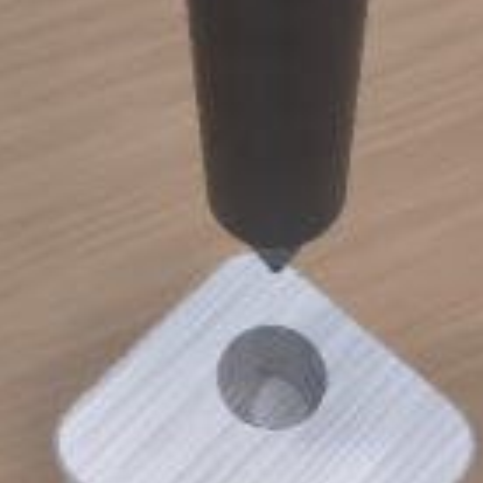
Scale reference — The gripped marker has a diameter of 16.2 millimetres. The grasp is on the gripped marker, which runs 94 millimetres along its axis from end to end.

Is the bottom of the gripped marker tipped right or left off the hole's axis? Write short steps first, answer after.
Bottom at (276, 268)
50 mm back along its center line: (276, 24)
If it were straight, that would be at (311, 39)
The difference has a component of 37.2 px left
At about 10.96 px/mm, that's 37.2 / 10.96 = 3.4 mm
Its back end leans asin(3.4 / 50) = 4° that way, so its bottom points right
=> right
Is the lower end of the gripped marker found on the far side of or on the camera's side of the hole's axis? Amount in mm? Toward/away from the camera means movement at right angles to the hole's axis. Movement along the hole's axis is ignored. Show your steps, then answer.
Bottom at (276, 268), hole at (271, 376)
Gap along the axis ≈ 39.5 mm
Pushed straight in, it lands at (260, 367)
Its miss has a component of 6.4 px away from the camera
Scale that way ≈ 5.76 px/mm
Offset = 6.4 / 5.76 = 1.1 mm
=> 1.1 mm to the far side
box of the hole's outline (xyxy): [216, 325, 327, 429]
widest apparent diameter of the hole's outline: 111 px
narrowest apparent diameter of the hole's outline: 104 px
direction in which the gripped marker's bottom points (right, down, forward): [0.07, 0.45, 0.89]
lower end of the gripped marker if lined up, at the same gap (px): (290, 278)
